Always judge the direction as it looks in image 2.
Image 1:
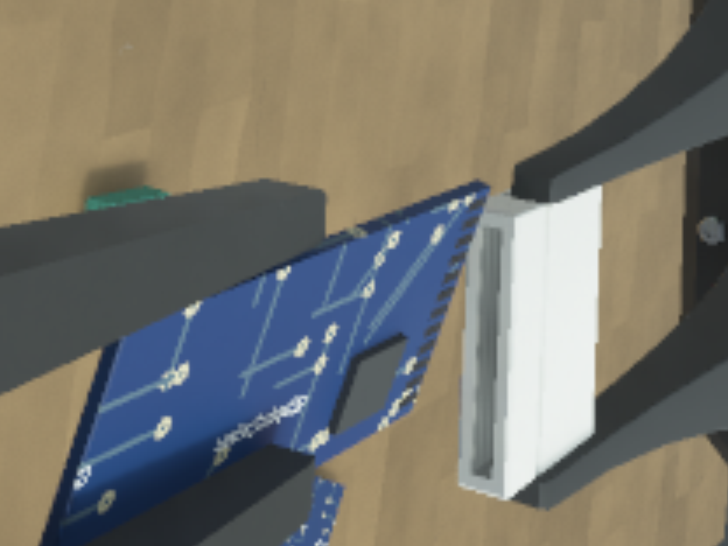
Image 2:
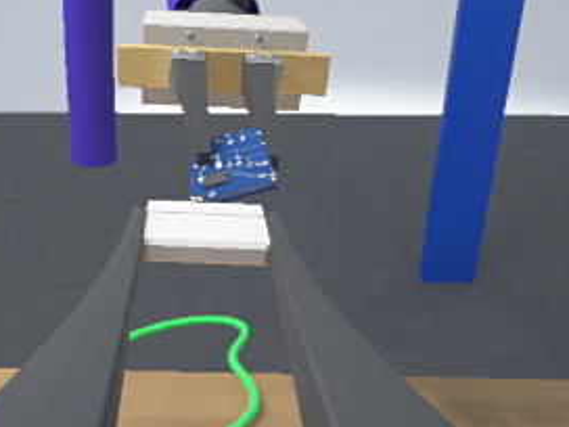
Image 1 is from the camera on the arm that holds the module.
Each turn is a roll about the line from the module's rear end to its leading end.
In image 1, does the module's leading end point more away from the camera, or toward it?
Away
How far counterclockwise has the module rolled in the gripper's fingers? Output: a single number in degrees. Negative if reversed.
18
